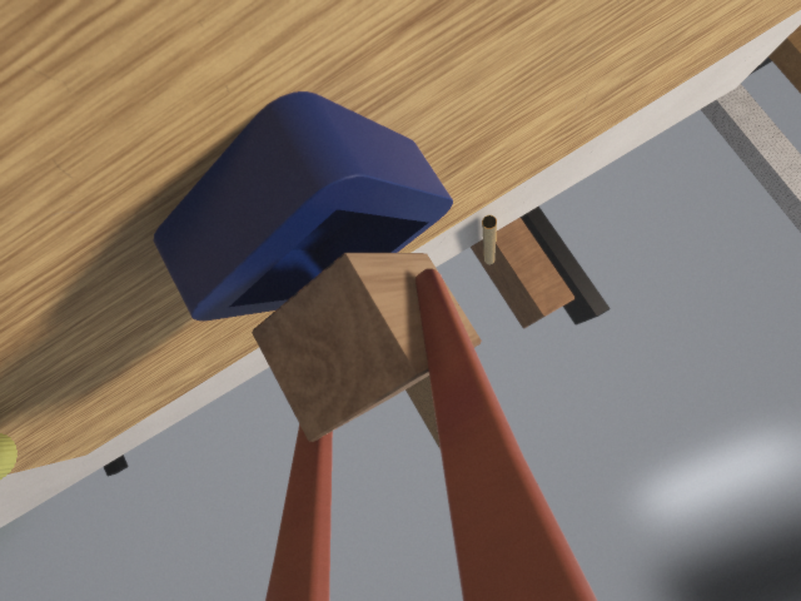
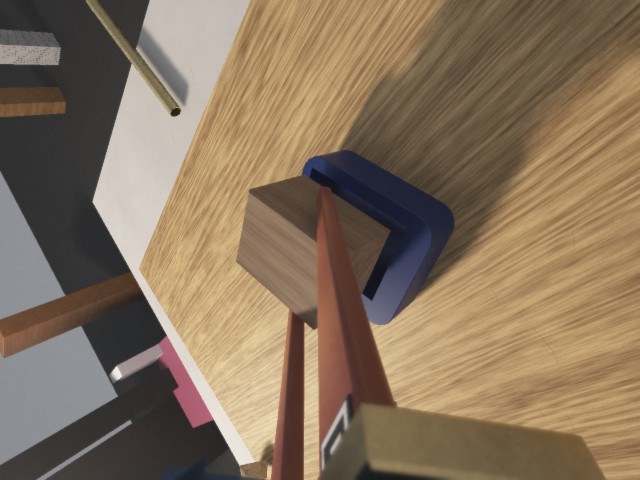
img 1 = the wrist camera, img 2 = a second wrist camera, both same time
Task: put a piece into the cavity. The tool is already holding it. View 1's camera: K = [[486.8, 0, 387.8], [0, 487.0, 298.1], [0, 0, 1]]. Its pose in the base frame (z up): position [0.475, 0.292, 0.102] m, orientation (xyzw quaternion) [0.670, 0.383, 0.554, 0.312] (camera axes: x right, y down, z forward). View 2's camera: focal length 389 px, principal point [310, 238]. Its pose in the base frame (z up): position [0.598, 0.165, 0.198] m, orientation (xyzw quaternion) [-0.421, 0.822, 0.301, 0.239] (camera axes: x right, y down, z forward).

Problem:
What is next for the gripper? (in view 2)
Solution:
It's lined up and straight, so push it straight in.
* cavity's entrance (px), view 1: [338, 260]
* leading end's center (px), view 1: [346, 287]
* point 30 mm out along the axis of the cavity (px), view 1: [388, 345]
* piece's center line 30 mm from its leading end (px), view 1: [395, 373]
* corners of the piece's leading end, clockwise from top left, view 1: [253, 328], [344, 253], [423, 253], [347, 310]
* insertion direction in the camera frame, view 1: [-0.50, -0.84, 0.19]
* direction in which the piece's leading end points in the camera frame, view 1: [-0.50, -0.84, 0.19]
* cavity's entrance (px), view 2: [342, 234]
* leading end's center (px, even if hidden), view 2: [333, 235]
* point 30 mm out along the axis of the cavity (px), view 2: [300, 254]
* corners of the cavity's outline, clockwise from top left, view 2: [312, 167], [407, 227], [371, 301], [291, 239]
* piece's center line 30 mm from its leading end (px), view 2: [288, 256]
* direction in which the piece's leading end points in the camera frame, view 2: [0.65, -0.29, 0.70]
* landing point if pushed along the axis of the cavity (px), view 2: [343, 230]
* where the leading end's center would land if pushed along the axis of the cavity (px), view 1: [333, 265]
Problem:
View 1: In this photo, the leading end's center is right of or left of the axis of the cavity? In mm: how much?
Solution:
left, 2 mm
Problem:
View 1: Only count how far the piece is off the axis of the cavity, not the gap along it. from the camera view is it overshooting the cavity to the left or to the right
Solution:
to the left
